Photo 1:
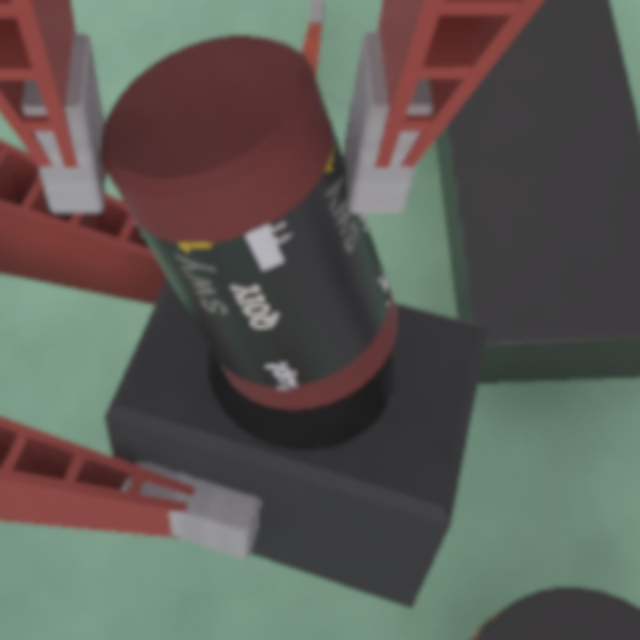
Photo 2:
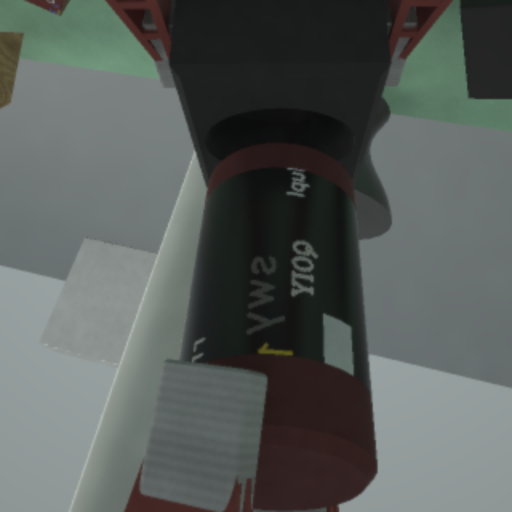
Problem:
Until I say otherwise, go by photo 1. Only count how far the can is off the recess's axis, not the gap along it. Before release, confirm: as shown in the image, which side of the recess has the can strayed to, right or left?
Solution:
Right

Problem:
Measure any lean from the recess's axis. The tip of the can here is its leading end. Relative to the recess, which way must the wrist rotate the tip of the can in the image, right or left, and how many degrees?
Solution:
Left, 20 degrees

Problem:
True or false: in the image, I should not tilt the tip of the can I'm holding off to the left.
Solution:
False

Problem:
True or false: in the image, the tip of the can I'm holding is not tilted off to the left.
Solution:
True
